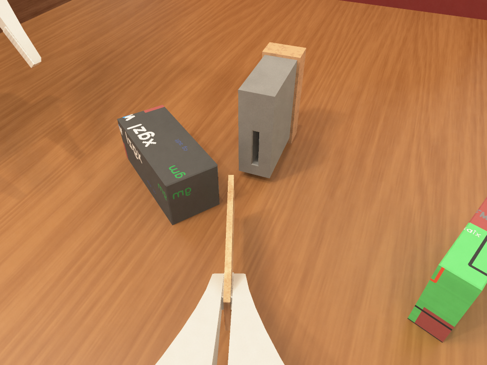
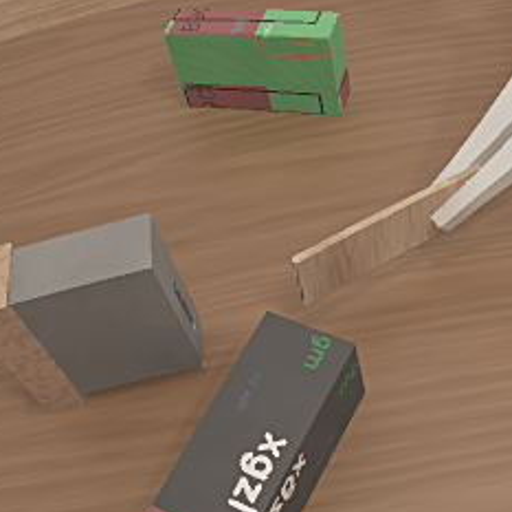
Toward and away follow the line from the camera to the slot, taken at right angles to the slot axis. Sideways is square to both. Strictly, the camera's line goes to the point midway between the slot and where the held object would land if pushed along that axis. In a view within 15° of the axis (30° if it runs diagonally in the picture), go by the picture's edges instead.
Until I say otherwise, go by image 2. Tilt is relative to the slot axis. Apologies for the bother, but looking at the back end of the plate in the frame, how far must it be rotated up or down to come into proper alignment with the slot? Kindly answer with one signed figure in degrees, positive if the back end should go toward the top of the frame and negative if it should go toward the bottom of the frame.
-16.0°

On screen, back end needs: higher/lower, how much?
Lower, 16.0°

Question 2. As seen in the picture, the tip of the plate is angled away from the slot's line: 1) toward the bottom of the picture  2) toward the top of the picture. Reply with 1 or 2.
1

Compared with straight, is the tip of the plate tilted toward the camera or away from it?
The tip is tilted 13.2° toward the camera.

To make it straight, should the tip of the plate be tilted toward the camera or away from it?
The tip should be tilted 13.2° away from the camera.
